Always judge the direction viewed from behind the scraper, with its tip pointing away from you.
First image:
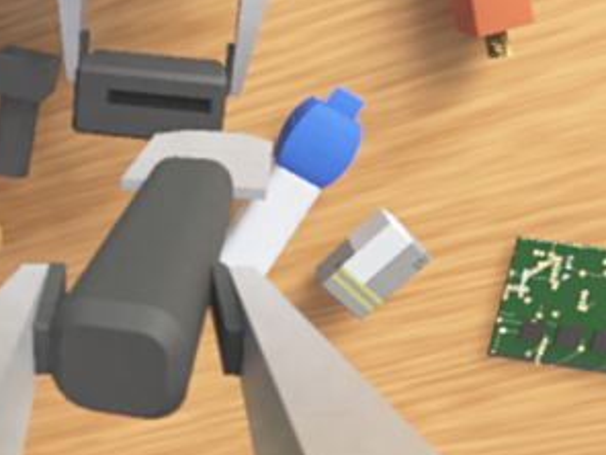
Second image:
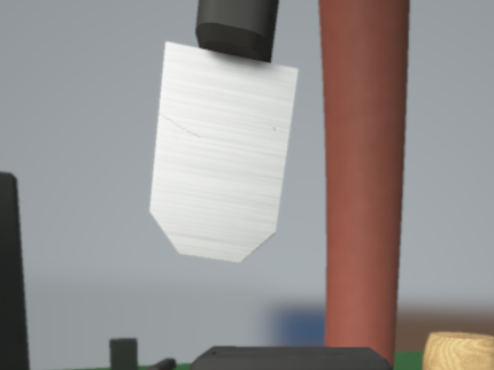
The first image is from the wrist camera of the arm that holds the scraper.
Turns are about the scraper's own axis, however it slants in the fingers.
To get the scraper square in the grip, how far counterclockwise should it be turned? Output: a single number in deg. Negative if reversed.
0
